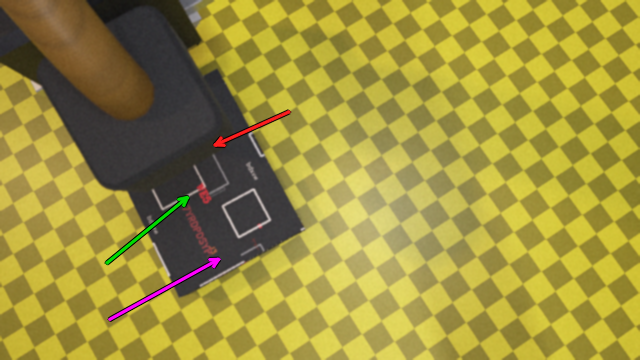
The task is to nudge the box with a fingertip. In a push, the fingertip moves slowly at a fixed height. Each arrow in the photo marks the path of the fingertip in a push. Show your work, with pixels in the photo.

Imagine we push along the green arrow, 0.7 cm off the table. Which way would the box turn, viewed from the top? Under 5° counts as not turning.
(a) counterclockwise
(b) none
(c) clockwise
Center of mass: [204, 181]
Path: [107, 262] to [187, 197]
The line of the push goes through the center of mass.
That leaves almost no lever to turn it.
Answer: b
